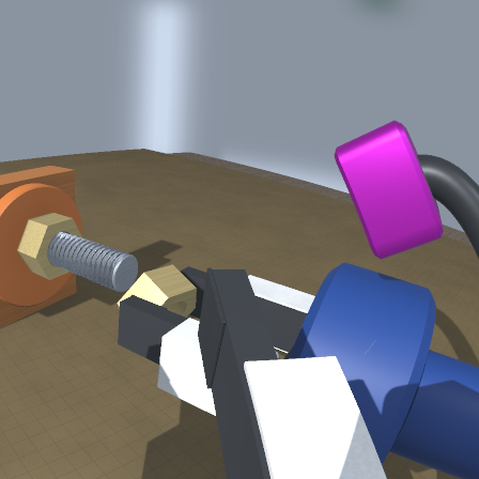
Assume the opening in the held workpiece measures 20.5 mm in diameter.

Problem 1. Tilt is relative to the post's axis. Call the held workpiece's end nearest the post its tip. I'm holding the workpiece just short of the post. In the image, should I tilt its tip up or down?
Down

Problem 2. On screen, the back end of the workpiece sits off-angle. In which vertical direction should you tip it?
Up

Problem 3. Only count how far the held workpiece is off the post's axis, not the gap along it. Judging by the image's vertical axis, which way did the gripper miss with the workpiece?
Down
